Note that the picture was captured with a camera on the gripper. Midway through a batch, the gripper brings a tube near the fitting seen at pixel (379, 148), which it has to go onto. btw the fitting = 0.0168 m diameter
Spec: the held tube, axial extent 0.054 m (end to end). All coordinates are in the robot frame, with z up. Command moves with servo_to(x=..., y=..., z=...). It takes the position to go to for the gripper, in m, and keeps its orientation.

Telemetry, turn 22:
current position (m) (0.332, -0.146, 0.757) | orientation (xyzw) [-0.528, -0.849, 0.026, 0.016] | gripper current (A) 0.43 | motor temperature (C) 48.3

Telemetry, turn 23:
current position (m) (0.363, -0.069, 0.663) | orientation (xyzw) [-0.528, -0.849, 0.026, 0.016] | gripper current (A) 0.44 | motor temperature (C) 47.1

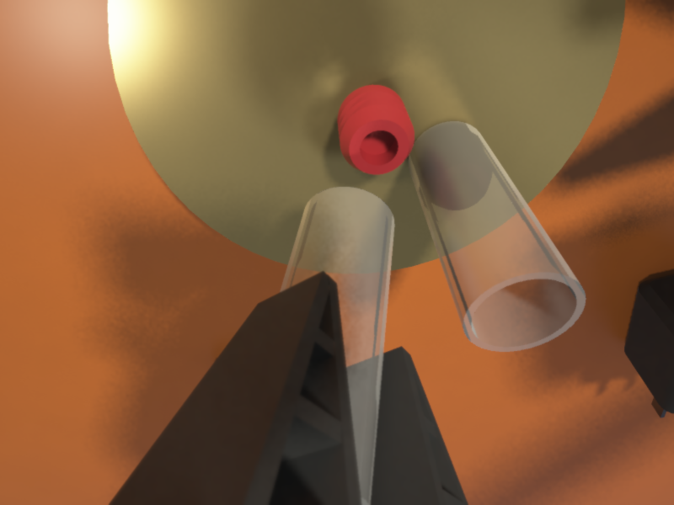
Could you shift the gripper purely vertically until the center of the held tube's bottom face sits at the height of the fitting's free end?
servo_to(x=0.363, y=-0.069, z=0.653)
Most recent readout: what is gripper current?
0.44 A
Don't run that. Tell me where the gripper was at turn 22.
(0.332, -0.146, 0.757)
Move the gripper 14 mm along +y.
servo_to(x=0.363, y=-0.055, z=0.663)
